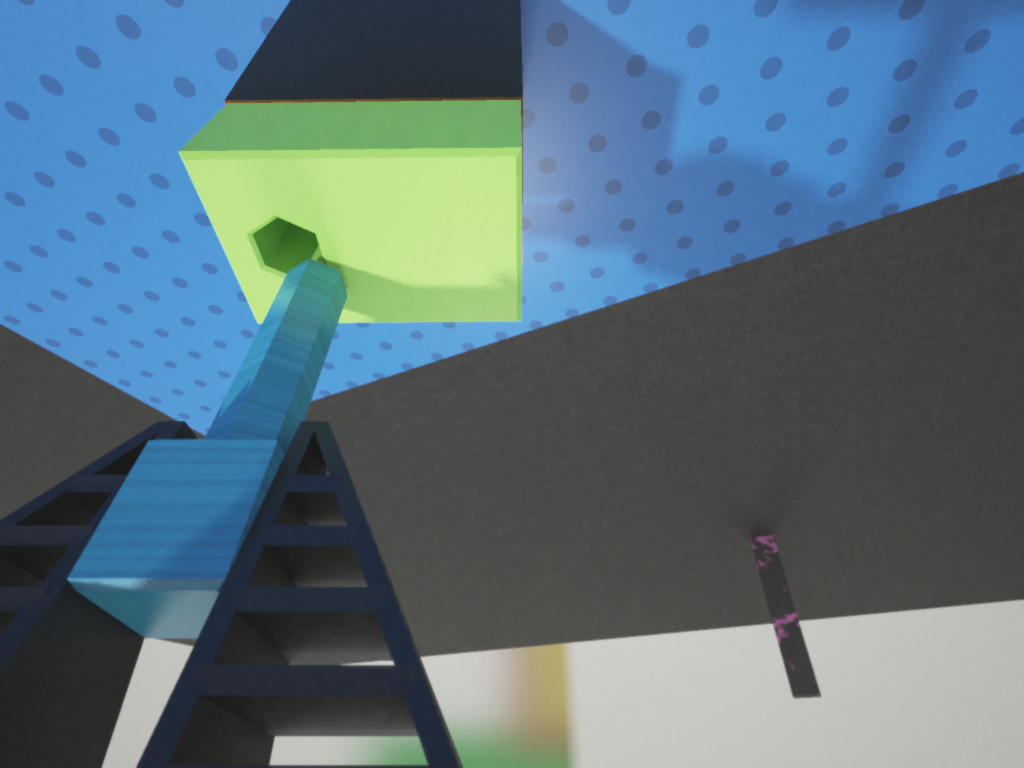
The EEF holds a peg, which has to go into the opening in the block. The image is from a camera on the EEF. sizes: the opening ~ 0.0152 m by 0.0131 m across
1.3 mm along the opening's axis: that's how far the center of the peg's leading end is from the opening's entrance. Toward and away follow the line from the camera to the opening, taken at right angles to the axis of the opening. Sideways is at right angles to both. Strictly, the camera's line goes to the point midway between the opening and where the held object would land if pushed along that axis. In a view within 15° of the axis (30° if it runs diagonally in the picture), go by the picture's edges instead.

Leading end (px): [318, 283]
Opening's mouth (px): [288, 251]
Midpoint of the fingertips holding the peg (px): [252, 436]
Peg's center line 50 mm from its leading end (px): [237, 476]
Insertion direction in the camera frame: [0.00, -0.72, 0.69]
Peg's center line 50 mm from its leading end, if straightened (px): [237, 476]
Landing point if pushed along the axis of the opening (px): [319, 280]
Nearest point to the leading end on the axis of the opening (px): [286, 255]
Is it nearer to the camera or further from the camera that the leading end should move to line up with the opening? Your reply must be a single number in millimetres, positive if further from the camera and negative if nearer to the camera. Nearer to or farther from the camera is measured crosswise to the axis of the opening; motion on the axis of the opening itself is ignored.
-3.4
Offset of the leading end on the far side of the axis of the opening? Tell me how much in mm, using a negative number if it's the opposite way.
3.4
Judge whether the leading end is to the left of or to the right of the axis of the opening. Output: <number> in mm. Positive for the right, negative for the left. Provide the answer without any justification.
8.0
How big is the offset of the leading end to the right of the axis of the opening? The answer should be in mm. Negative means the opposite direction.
8.0
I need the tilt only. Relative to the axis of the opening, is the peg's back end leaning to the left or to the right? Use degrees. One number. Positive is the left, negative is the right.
0
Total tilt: 0°
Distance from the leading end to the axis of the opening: 8.7 mm
